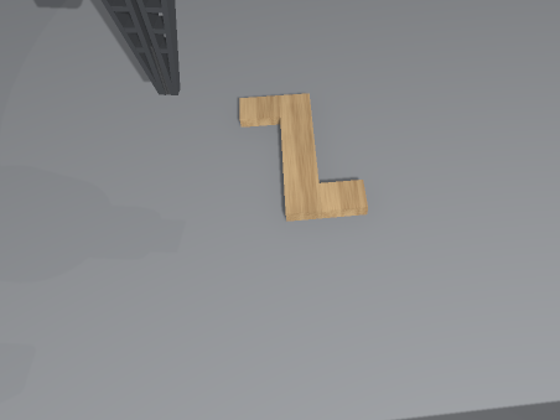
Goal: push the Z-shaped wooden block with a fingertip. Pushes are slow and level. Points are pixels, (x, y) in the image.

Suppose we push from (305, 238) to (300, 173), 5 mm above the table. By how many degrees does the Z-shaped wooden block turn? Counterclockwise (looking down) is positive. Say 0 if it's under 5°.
0
